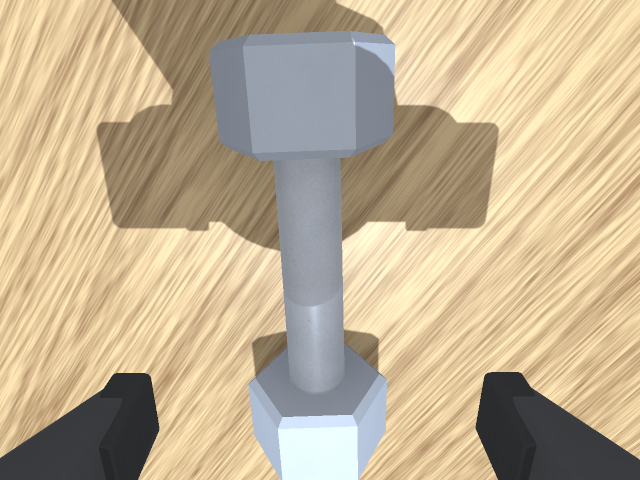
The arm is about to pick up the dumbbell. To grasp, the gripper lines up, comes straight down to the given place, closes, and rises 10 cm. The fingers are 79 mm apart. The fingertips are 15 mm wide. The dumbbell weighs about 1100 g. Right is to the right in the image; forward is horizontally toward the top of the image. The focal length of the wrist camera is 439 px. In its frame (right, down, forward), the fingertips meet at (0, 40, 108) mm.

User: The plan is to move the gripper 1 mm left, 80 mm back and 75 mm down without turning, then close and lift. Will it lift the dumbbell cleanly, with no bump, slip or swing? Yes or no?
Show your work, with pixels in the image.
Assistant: Open fingertips: (231, 423) and (399, 423)
Their height above the table: 23 mm
Way in: clear.
The fingers overlap it by 30 mm from their tips.
Width at the pads: 61 mm
Once gripped, the pads press on it head-on.
Weight: about 1100 g
Center of mass: (312, 273), 81 mm horizontally from the middle of where it's gripped
That's more twist than the pads can resist.
Answer: No

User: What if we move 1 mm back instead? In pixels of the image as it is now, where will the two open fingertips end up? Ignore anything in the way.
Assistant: (156, 404) and (478, 403)

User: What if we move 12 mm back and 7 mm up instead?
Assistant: (153, 463) and (482, 462)

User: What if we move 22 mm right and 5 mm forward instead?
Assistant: (244, 385) and (571, 384)

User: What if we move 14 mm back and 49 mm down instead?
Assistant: (207, 337) and (426, 337)
